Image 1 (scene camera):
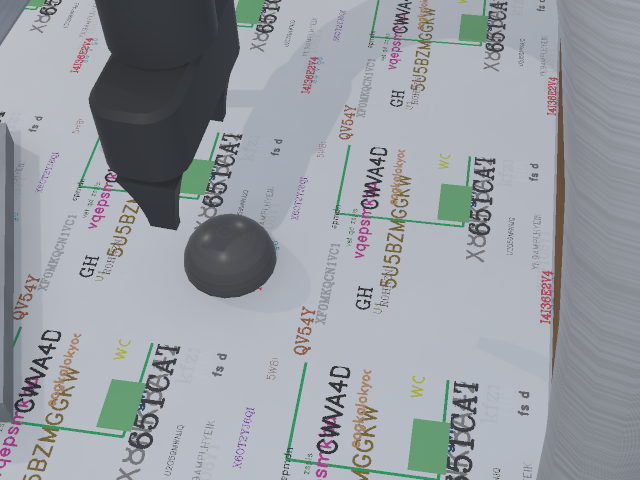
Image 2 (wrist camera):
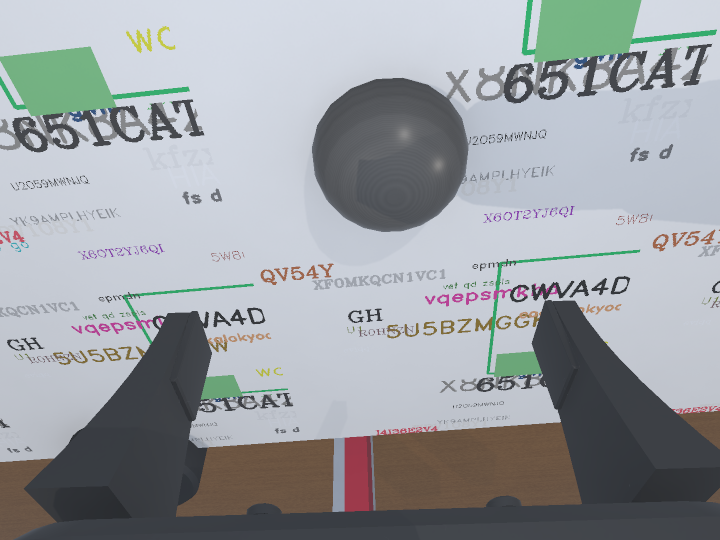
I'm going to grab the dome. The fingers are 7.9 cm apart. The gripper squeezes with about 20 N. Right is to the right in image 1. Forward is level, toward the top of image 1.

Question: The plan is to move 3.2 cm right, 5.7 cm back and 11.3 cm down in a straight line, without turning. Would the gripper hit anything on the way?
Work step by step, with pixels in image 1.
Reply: Path of the gripper's tip: (190, 168) to (257, 353)
Height above the table: 10.0 cm to -1.3 cm
After 8.2 cm, a finger hits the dome at (241, 236).
Answer: Yes
